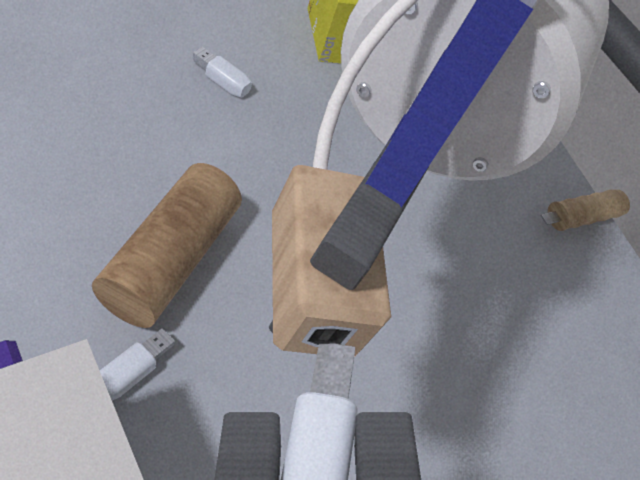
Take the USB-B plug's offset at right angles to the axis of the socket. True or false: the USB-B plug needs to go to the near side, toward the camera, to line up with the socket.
False

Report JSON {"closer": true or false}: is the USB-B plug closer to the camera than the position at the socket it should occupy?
{"closer": true}

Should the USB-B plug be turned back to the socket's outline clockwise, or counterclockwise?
clockwise

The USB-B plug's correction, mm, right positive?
-1.6 mm

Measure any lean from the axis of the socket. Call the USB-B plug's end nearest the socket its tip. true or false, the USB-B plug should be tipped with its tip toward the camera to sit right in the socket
true

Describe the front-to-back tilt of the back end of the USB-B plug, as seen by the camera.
Leaning toward the camera

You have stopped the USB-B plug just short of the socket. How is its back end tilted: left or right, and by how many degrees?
Left, 12°
